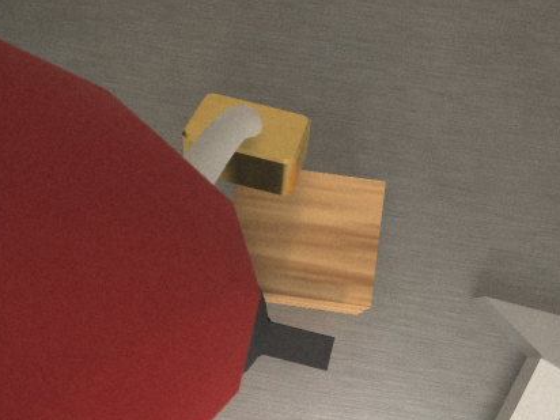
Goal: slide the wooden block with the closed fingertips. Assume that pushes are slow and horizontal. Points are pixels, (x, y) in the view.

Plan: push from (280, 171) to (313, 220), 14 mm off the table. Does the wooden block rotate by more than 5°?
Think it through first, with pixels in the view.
In the view, it goes mostly down.
The center of mass is at (304, 246). Projected to the push's height, it's at (305, 253).
The push's line passes right of the center of mass.
Pushing down, right of the center of mass, turns it clockwise.
Answer: Yes.
